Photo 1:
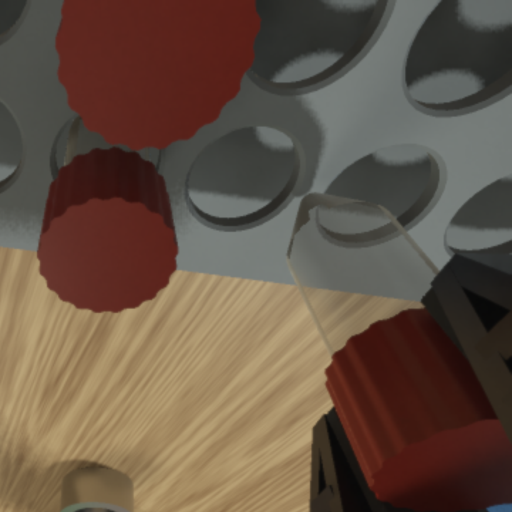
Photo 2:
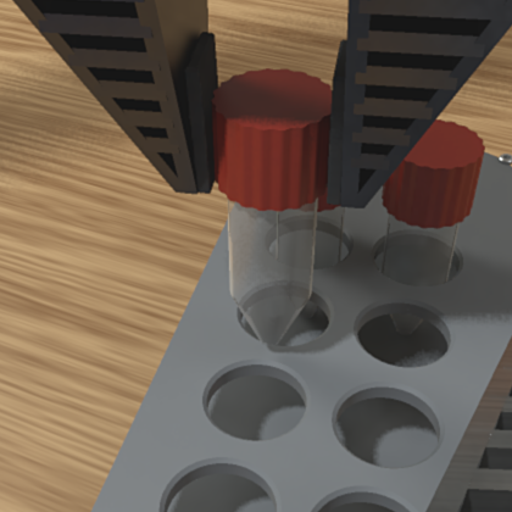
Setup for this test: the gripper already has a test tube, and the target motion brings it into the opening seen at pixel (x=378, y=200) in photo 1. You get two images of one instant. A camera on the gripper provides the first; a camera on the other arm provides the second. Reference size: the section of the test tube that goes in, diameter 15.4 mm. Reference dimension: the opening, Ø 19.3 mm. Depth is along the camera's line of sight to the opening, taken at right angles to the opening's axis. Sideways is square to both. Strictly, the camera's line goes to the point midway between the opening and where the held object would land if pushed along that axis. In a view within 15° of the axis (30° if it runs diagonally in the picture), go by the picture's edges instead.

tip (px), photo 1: (311, 202)
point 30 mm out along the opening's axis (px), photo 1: (466, 310)
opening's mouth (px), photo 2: (256, 398)
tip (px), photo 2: (269, 339)
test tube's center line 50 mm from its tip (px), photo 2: (273, 114)
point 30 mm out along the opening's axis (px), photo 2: (255, 278)
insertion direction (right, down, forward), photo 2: [0.02, 0.71, 0.70]
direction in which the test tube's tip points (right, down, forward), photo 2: [0.01, 0.71, 0.71]
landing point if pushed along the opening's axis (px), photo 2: (269, 350)
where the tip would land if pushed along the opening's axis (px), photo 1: (306, 193)
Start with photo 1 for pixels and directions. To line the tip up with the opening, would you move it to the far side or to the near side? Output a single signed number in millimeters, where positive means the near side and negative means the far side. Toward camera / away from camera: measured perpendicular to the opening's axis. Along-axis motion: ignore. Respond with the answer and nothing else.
-10.2
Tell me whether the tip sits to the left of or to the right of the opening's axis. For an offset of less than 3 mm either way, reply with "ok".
left
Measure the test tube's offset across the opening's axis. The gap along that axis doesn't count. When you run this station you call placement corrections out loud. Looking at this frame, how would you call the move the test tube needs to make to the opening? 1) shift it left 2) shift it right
2
